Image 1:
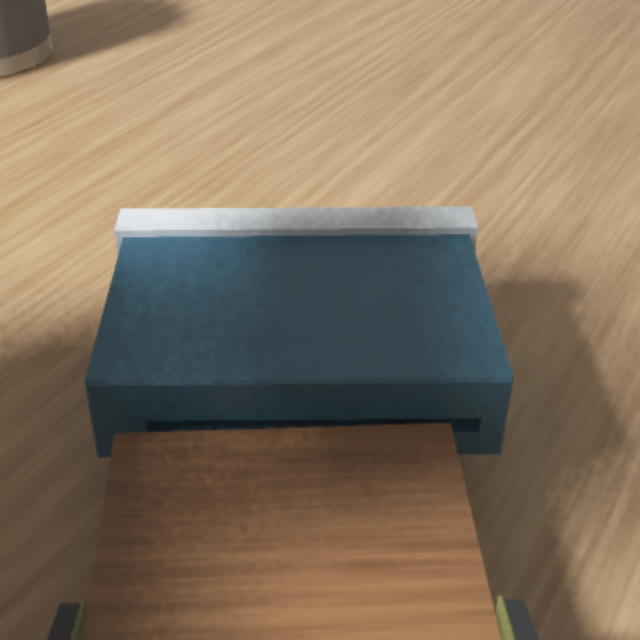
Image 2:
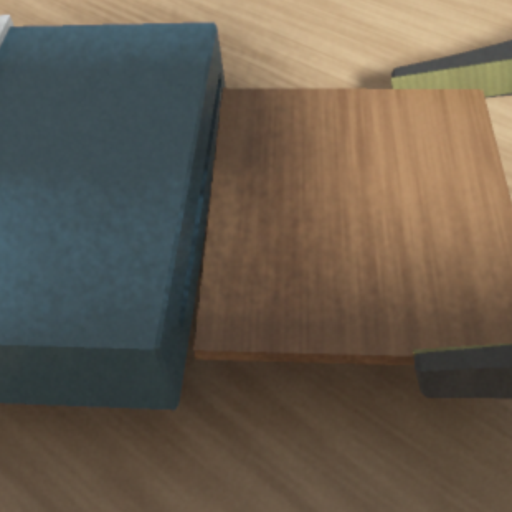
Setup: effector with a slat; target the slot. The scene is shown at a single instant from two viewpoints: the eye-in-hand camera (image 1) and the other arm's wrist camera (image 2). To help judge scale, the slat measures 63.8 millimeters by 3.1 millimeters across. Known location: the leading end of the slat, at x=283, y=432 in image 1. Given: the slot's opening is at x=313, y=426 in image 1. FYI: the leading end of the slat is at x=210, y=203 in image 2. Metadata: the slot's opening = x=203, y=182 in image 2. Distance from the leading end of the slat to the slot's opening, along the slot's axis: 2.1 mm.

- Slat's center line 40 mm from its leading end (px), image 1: x=291, y=633
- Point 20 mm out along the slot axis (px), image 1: x=316, y=511
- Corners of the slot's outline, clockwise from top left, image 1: x=146, y=421, x=481, y=418, x=479, y=432, x=147, y=434
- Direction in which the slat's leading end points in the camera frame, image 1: [-0.04, -0.57, 0.82]
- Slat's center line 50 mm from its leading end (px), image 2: x=472, y=207
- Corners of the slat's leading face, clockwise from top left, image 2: x=222, y=87, x=223, y=98, x=194, y=359, x=192, y=350
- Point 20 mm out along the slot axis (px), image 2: x=303, y=183
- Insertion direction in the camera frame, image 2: [-0.99, 0.00, 0.11]
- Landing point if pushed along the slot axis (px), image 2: x=199, y=203
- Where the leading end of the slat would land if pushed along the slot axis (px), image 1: x=283, y=424
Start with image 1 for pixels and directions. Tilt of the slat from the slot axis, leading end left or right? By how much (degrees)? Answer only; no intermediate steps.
Left, 2°
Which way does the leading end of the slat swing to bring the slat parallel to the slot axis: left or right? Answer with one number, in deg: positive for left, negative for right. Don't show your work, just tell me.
-2
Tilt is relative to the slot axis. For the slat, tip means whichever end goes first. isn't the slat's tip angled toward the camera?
yes
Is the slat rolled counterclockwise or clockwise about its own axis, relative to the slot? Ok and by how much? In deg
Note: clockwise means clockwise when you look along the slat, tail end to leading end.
0°
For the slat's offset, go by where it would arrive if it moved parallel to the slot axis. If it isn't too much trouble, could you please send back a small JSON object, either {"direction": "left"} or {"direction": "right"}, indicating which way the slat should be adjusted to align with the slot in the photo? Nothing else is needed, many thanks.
{"direction": "right"}
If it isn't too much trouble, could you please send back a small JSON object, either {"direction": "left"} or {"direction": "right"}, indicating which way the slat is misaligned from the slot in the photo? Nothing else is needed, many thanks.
{"direction": "left"}
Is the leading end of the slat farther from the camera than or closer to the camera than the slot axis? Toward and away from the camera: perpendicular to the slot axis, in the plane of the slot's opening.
Closer
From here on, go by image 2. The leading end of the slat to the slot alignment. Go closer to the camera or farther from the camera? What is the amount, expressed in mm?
Farther, 4.3 mm
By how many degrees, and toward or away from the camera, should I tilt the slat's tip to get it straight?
3 degrees, away from the camera.
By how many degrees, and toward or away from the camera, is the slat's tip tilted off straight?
3 degrees, toward the camera.
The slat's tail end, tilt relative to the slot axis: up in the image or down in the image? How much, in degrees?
0°
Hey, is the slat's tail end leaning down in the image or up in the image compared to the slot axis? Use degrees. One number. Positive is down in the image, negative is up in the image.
0
